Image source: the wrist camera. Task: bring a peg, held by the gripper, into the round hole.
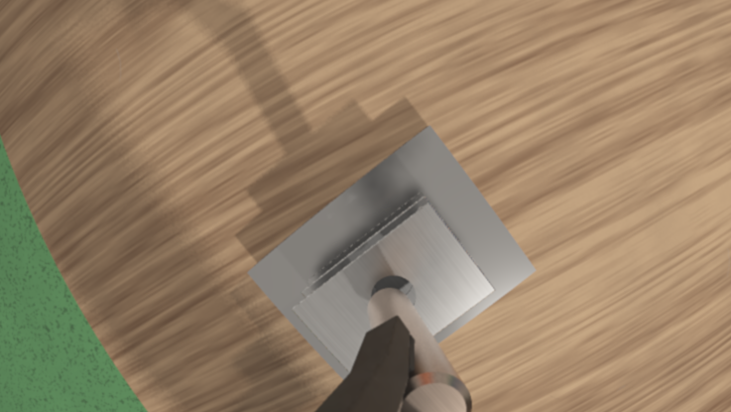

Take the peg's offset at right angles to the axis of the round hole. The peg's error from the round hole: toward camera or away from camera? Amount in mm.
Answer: Away from camera, 2 mm.
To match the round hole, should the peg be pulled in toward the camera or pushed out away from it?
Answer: Pulled in
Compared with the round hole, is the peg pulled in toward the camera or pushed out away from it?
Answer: Pushed out
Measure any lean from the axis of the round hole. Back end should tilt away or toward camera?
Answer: away
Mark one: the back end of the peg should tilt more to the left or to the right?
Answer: left
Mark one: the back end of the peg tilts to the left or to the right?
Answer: right
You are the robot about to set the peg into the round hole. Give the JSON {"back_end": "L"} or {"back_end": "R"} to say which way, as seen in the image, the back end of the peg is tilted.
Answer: {"back_end": "R"}
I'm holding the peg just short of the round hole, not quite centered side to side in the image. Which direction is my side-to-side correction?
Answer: Rightward.
